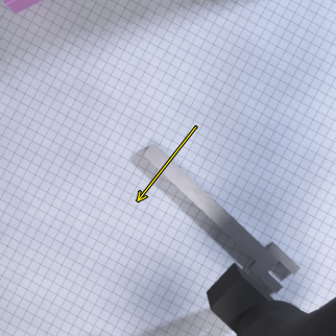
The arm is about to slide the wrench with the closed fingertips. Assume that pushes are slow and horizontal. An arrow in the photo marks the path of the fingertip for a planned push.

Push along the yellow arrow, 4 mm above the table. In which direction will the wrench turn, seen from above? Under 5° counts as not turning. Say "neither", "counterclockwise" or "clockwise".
counterclockwise
